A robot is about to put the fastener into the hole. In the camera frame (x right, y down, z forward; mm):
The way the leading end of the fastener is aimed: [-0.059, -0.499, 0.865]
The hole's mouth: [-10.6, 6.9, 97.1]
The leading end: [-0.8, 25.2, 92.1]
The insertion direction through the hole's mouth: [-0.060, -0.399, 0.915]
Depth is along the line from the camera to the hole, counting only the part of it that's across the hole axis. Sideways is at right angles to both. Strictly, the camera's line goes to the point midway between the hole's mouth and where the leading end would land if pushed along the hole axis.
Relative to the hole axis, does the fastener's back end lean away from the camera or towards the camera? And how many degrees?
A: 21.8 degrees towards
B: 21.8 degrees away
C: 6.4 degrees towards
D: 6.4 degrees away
D

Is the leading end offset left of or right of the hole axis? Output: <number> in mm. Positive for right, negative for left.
9.3

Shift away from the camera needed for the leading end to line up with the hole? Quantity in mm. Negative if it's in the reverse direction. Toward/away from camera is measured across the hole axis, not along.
-14.6
